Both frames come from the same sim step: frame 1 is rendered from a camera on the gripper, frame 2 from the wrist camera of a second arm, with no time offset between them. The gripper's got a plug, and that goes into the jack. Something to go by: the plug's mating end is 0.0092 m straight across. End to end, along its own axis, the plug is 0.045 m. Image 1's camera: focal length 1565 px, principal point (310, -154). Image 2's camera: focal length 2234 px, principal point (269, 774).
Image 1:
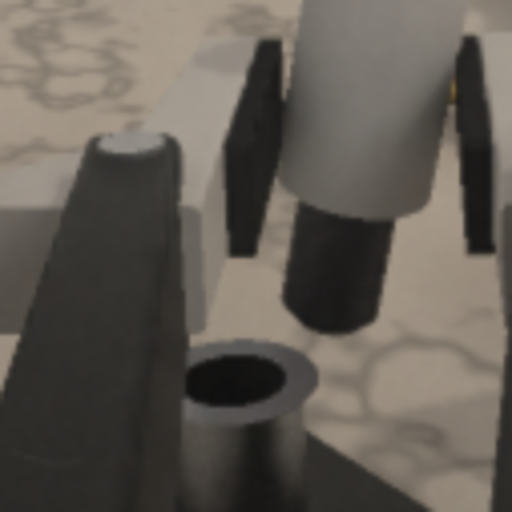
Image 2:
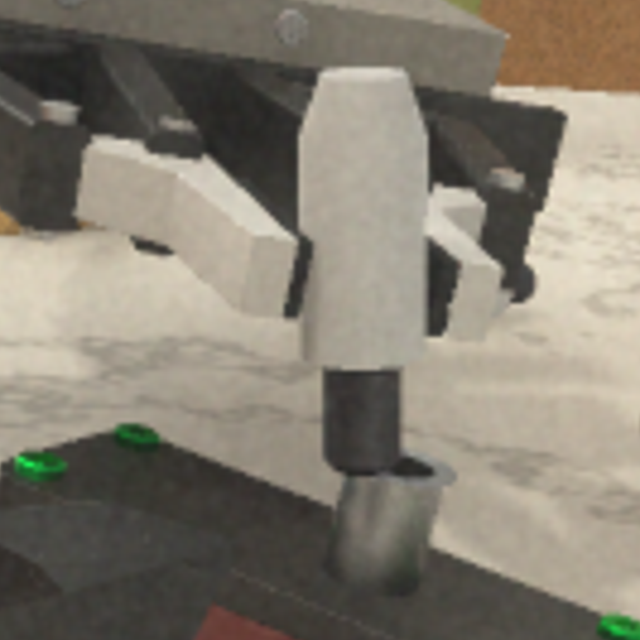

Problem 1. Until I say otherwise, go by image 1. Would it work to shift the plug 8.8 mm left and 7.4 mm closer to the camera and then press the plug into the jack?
Not yet. Tilt the plug's back end 11 deg left and 5 deg farther from the camera, pivoting on its tip. Then make that move, and guide it straight in.
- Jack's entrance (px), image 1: (232, 380)
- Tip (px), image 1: (327, 316)
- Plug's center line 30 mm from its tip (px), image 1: (382, 16)
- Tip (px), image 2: (362, 468)
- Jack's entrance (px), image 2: (397, 464)
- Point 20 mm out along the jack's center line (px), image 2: (434, 308)
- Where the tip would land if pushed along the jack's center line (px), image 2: (358, 483)
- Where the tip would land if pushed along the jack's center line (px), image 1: (328, 336)
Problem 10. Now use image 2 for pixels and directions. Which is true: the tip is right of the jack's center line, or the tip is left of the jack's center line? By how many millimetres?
Left, 4.1 mm
